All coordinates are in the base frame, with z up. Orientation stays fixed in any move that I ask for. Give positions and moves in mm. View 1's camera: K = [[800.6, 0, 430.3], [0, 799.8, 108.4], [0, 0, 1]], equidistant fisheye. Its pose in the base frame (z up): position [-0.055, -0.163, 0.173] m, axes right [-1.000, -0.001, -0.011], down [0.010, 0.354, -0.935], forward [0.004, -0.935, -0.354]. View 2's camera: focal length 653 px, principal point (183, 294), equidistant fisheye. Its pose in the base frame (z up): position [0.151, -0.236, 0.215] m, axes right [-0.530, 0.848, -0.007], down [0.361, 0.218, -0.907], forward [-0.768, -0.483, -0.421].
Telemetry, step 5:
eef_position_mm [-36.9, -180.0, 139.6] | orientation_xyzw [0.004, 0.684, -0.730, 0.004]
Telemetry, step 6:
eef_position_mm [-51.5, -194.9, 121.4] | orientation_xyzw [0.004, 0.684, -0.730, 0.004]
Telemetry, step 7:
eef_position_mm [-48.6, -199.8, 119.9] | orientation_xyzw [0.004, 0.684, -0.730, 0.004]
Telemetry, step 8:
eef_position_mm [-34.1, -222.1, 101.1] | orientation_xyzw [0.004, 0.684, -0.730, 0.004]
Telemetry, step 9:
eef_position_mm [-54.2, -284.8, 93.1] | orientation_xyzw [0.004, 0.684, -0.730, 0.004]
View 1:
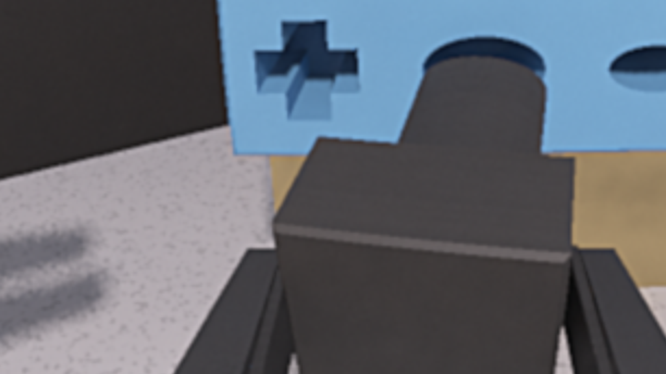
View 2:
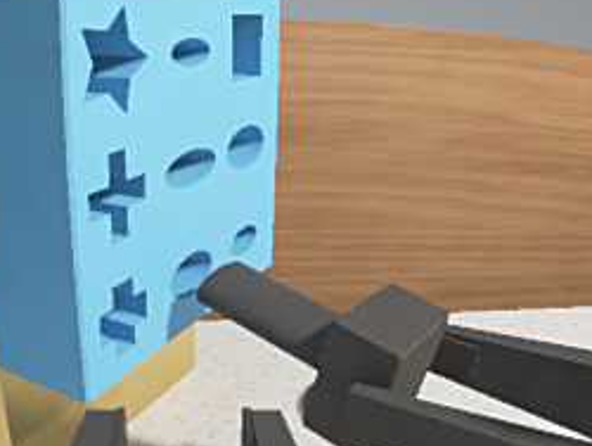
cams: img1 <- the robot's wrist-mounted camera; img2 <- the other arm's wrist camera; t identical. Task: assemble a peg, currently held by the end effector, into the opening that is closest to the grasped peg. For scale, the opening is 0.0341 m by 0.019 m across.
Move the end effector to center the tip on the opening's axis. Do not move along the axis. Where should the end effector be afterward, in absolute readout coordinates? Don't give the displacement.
[-55.3, -284.8, 93.2]
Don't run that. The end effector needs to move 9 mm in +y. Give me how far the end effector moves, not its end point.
[0.0, 9.0, 0.0]
